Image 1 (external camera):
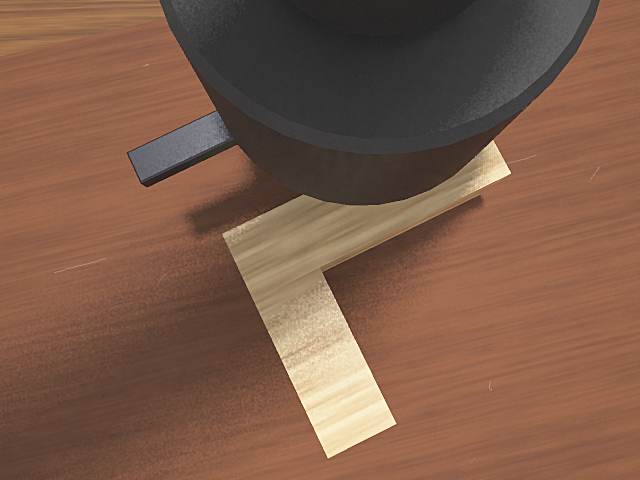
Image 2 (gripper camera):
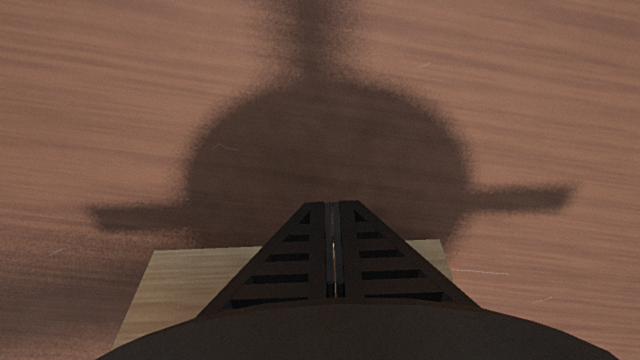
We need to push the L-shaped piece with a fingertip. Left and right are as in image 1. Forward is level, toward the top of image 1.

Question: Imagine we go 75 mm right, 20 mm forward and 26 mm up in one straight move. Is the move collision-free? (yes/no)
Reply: yes
